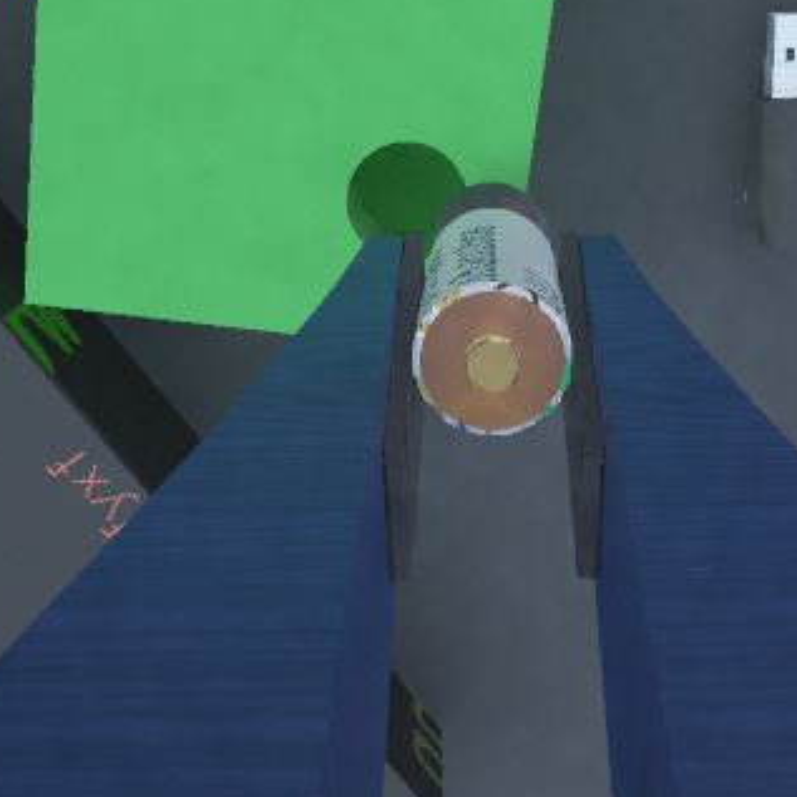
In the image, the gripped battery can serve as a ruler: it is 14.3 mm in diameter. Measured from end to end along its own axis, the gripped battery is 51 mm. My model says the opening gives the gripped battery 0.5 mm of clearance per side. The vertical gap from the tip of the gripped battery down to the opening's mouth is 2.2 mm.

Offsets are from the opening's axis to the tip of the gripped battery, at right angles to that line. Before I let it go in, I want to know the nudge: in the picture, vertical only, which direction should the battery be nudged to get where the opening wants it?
Up
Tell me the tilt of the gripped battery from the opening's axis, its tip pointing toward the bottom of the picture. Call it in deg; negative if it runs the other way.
-1.4
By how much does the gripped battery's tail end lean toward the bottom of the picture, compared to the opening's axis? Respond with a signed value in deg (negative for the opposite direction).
1.4
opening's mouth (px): x=407, y=202
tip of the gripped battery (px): x=491, y=237
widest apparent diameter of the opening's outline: 122 px
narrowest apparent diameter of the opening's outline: 119 px
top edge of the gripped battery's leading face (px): x=491, y=181
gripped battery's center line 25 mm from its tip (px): x=491, y=288
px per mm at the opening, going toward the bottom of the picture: 7.9
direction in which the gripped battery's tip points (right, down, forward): [-0.02, -0.29, 0.96]
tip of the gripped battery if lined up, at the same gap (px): x=407, y=205
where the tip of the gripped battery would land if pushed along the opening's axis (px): x=490, y=234
